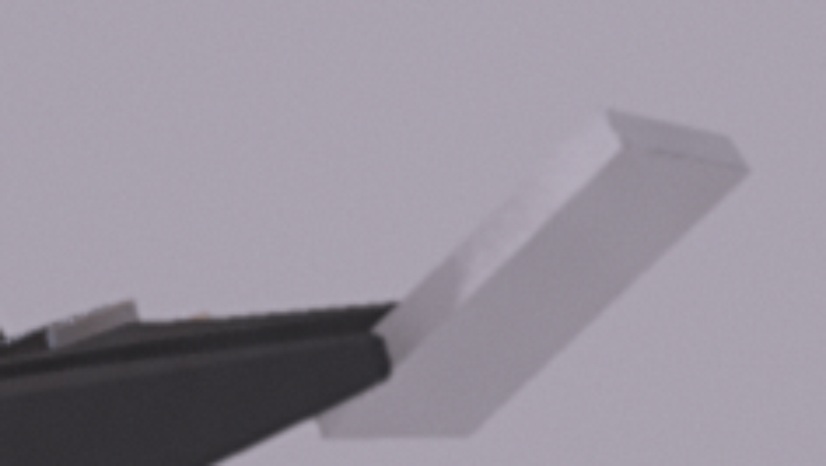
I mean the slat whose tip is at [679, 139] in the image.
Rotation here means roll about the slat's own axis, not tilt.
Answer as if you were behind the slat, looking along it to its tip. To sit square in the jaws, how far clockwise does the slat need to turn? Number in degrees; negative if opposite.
20
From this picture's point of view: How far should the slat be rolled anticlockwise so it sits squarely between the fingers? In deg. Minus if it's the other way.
20
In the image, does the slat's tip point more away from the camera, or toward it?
toward
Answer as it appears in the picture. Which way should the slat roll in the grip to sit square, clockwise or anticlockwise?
anticlockwise
